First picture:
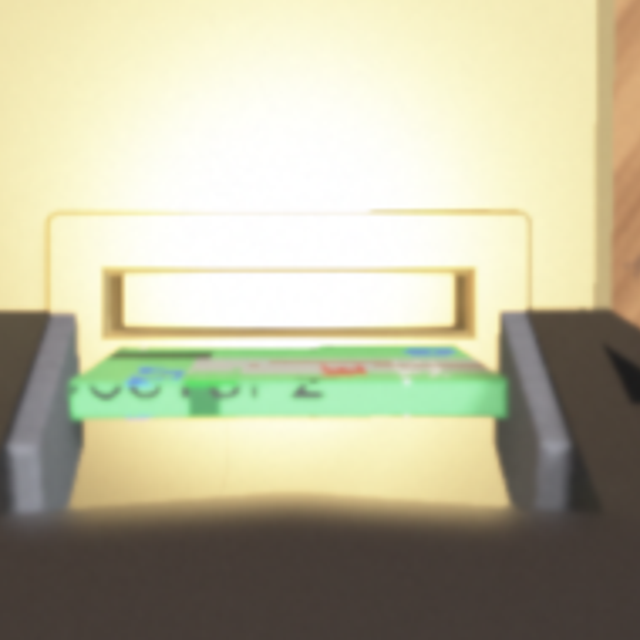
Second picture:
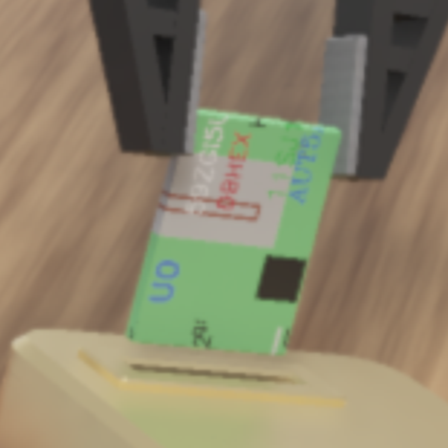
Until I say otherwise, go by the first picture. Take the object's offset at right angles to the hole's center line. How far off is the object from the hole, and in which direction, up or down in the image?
3.9 mm down

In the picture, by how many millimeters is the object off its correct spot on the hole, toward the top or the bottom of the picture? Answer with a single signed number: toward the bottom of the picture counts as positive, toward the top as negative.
+3.9 mm

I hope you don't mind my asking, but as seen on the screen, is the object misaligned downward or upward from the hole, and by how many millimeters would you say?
Downward, 3.9 mm
